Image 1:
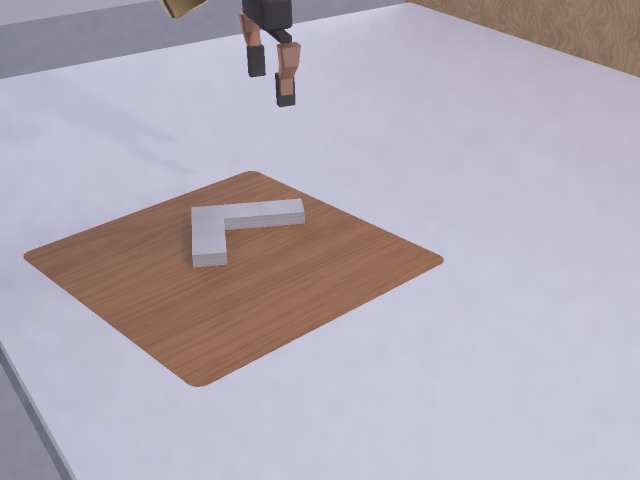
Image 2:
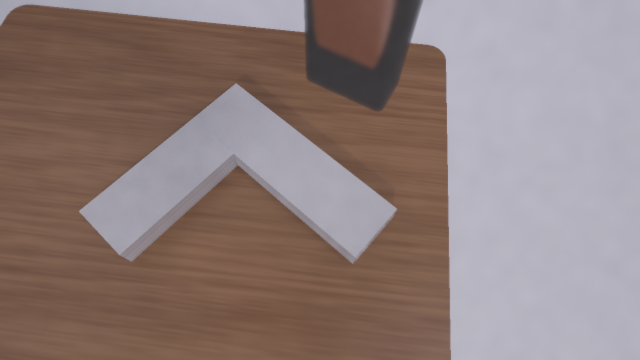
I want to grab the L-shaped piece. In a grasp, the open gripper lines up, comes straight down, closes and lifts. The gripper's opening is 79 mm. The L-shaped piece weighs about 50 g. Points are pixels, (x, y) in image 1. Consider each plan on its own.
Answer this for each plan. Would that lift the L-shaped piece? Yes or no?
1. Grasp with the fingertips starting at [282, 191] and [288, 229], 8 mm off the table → Yes
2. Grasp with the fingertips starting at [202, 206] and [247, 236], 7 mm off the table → Yes
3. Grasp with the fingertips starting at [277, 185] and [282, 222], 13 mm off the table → No
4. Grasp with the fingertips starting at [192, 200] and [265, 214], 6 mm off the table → No
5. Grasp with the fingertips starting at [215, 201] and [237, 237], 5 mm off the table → Yes
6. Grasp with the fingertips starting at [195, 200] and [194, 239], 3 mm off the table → No
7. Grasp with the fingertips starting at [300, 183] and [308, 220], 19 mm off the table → No
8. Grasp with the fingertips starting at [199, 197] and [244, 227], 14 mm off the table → No
